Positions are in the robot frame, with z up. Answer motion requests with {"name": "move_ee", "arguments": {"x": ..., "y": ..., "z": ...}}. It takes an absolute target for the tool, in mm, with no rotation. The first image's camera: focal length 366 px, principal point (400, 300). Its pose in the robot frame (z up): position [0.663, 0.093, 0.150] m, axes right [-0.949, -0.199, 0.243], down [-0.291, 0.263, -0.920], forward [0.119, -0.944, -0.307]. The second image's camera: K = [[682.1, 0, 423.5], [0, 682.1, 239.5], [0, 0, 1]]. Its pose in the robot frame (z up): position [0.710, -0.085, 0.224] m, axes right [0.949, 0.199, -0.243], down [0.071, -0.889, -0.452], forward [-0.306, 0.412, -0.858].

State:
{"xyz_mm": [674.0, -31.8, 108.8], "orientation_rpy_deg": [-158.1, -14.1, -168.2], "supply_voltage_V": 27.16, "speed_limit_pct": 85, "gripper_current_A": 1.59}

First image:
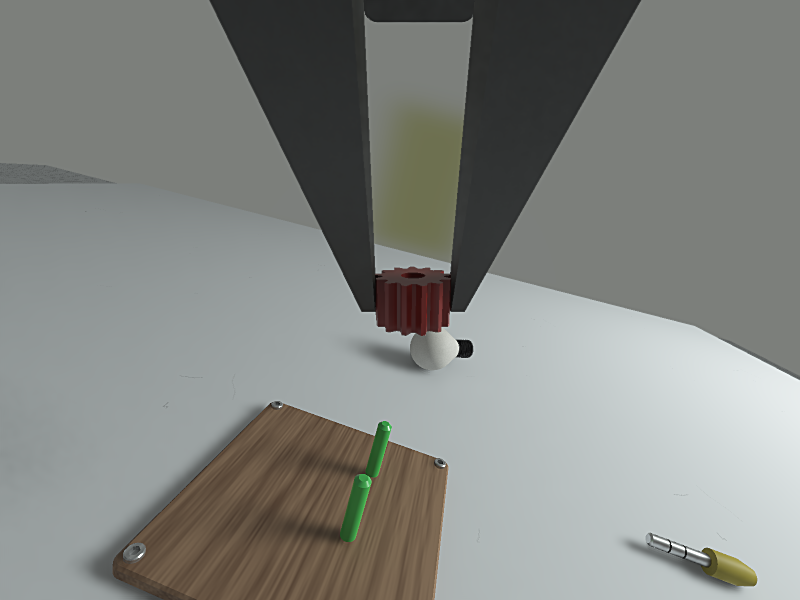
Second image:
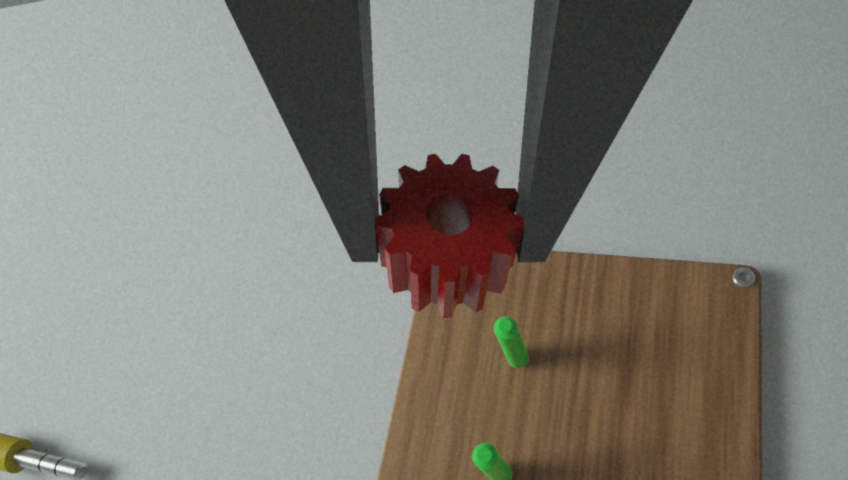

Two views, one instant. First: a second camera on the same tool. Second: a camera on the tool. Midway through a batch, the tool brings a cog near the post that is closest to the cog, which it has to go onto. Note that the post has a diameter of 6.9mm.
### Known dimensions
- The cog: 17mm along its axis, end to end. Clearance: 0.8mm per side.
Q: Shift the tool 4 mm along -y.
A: {"name": "move_ee", "arguments": {"x": 674.0, "y": -35.8, "z": 108.8}}
